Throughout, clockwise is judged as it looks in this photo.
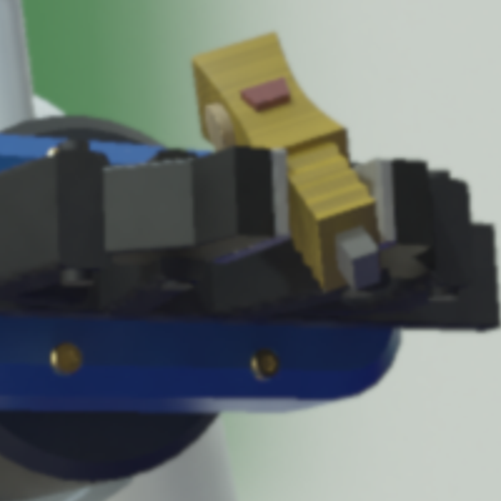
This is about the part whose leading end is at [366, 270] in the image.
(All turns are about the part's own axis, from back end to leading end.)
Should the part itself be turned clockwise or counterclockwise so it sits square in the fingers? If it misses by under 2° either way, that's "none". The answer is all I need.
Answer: Clockwise
